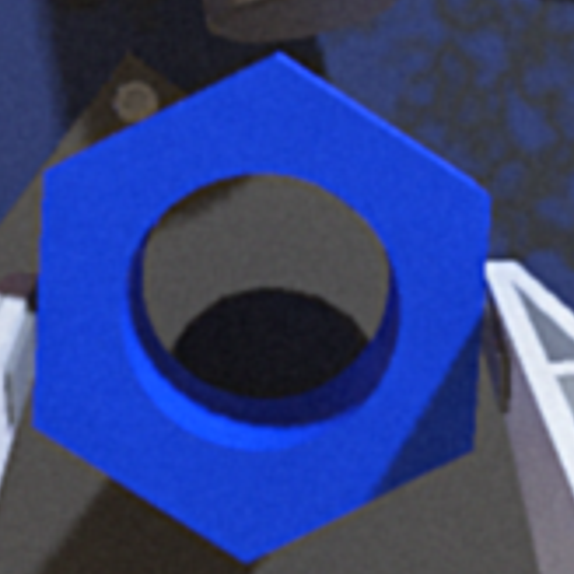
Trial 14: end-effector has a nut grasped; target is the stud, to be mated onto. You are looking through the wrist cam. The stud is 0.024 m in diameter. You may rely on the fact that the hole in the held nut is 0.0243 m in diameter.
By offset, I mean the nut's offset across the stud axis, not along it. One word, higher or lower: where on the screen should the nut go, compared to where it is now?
lower
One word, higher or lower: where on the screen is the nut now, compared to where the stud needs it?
higher
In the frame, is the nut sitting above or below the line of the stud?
Above
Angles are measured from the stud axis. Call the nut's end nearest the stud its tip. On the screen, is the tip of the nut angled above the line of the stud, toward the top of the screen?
Yes
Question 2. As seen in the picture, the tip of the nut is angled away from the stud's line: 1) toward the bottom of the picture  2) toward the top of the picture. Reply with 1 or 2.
2
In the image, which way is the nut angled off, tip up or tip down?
Tip up
